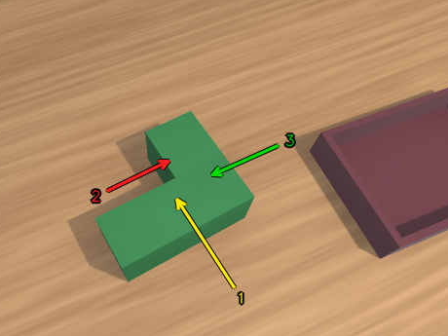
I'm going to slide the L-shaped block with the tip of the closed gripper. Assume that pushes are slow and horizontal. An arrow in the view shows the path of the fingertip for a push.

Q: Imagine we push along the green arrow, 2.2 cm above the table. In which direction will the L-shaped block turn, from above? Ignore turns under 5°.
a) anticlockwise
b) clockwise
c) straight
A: c
